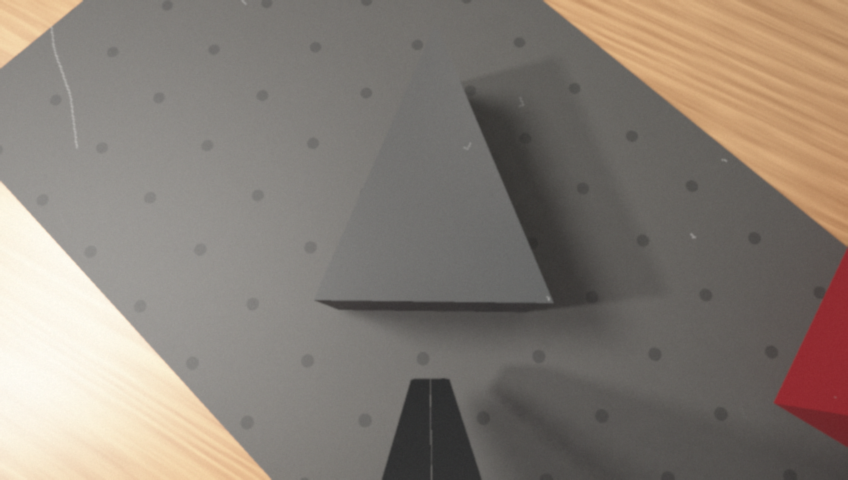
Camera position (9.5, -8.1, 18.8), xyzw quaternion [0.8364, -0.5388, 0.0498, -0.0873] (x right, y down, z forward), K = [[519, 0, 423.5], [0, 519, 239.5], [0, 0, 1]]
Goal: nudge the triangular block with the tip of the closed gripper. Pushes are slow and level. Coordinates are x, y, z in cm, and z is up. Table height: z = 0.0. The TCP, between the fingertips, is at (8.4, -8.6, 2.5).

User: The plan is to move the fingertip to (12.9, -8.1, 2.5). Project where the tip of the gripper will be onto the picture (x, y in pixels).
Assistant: (474, 247)

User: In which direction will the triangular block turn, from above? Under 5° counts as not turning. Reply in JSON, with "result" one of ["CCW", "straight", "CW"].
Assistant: {"result": "CCW"}
